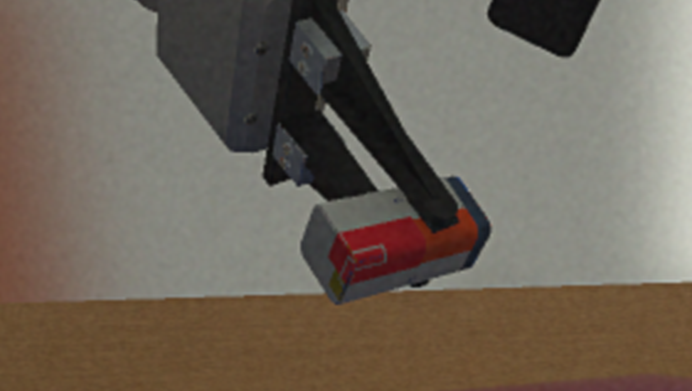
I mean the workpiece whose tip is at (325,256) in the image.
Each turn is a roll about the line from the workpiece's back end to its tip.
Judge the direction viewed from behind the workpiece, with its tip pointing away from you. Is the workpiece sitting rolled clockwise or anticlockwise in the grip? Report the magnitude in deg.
clockwise, 0.2°
